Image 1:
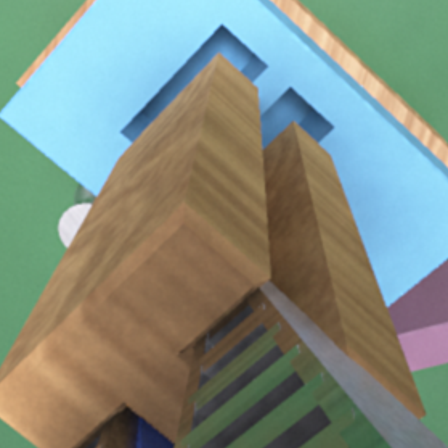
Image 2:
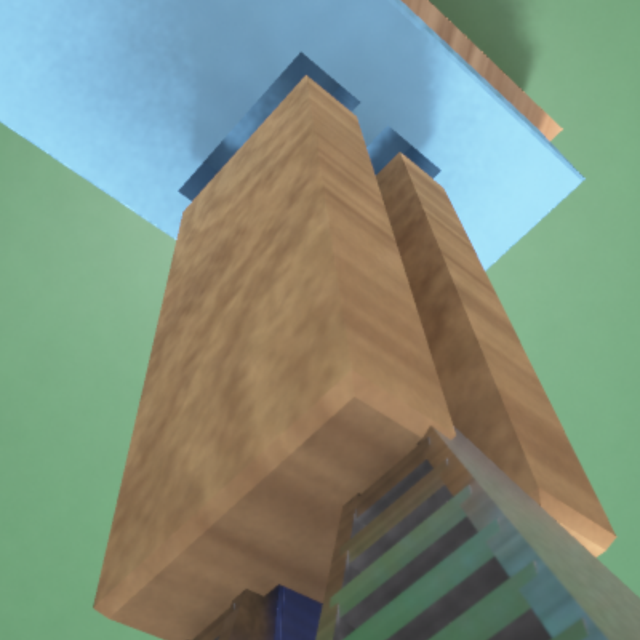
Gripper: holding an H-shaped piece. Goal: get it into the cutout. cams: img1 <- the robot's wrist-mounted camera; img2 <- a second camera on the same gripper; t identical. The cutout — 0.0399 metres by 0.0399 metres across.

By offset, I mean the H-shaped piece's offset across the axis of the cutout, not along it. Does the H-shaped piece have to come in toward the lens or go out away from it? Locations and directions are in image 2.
out

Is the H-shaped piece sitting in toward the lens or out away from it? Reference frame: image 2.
in

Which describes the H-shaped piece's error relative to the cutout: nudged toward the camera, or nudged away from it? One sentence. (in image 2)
It's nudged toward the camera.

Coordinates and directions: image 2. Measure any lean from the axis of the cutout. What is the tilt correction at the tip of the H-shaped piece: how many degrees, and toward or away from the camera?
2.1° away from the camera

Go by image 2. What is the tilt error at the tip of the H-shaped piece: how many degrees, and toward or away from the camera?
2.1° toward the camera
